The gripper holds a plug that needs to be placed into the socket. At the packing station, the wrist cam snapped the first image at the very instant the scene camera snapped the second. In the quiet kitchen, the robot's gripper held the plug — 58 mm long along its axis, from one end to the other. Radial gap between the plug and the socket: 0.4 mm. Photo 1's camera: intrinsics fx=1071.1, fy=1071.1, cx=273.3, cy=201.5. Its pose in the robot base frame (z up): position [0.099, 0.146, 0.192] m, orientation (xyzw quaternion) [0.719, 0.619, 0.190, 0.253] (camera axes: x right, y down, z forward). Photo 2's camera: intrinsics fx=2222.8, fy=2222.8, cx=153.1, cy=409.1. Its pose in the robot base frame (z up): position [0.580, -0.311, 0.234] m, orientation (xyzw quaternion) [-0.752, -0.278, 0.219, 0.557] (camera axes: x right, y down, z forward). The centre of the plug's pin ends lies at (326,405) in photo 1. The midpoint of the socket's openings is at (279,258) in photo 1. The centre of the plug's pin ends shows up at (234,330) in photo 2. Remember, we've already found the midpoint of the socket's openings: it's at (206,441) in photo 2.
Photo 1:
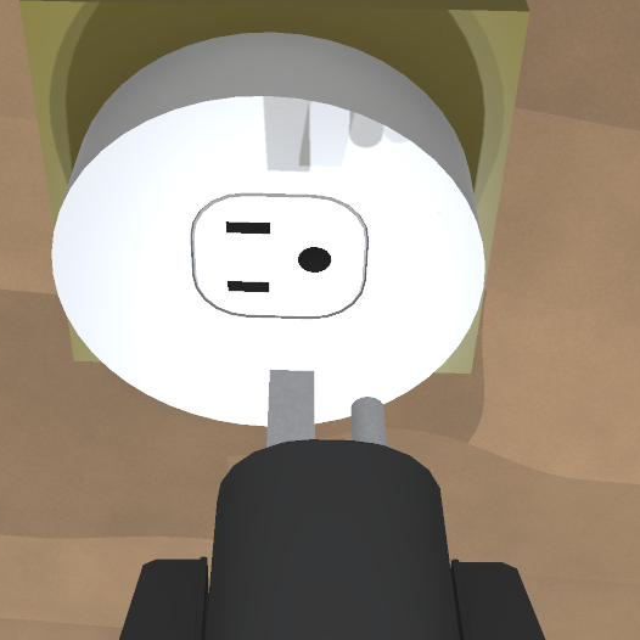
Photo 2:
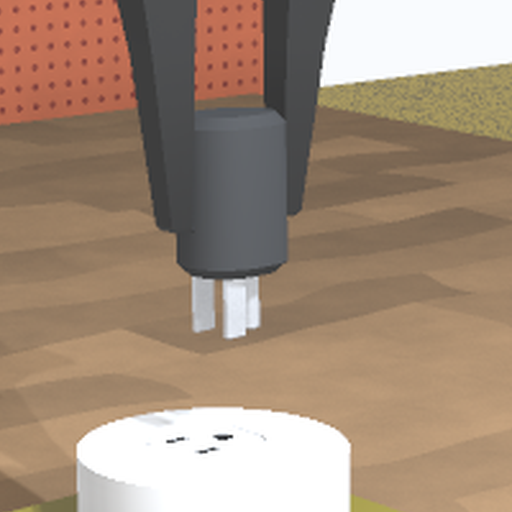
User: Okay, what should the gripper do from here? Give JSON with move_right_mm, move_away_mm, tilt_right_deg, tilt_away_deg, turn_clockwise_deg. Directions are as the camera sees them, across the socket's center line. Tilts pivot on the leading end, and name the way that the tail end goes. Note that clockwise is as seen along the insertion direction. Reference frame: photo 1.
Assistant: {"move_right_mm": -8.0, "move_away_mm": -2.5, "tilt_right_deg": -1, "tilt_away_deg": 2, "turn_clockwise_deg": 0}
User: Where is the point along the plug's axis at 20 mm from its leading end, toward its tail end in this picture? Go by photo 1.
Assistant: (329,516)
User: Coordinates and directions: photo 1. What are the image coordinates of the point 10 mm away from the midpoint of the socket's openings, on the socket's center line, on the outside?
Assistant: (276,299)
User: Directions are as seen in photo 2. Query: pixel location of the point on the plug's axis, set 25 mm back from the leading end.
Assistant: (231,238)
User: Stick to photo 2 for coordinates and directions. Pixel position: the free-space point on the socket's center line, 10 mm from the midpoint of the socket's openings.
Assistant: (206,405)
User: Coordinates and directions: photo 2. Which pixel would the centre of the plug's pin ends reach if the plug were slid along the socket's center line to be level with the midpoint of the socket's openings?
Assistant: (235,437)
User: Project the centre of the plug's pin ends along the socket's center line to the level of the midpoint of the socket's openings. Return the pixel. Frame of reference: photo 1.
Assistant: (326,271)
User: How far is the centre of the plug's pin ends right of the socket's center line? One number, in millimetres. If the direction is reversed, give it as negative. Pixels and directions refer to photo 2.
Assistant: 8
